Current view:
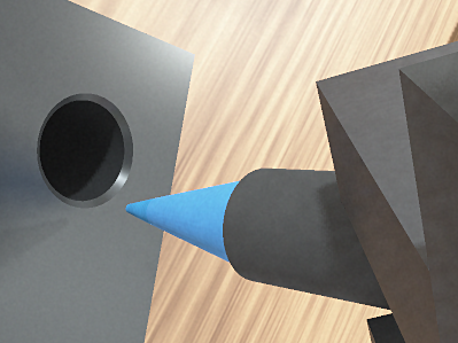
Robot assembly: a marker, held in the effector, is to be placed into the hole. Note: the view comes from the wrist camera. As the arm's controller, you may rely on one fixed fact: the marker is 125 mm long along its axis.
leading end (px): [129, 208]
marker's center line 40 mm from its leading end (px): [329, 233]
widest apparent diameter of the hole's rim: 101 px
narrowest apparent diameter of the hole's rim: 84 px
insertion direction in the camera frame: [-0.69, -0.14, 0.71]
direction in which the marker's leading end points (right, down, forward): [-0.68, -0.10, 0.72]
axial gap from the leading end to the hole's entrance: 6.7 mm
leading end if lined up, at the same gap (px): [112, 153]
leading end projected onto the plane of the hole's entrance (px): [105, 204]

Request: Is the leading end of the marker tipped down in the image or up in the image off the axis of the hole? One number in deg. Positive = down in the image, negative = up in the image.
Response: 1.9

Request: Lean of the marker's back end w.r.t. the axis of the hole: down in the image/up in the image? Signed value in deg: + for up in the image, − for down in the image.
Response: 1.9

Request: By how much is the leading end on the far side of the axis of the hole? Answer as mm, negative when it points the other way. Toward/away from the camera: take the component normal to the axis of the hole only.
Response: 4.9

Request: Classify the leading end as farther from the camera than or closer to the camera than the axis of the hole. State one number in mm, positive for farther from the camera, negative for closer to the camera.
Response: 4.9

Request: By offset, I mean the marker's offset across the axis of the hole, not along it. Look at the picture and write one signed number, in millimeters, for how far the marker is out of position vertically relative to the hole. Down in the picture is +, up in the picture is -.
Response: +8.5 mm

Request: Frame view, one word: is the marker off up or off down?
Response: down

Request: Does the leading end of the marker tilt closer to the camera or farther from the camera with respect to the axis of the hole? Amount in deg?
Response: farther, 0.8 degrees
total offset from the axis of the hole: 9.8 mm
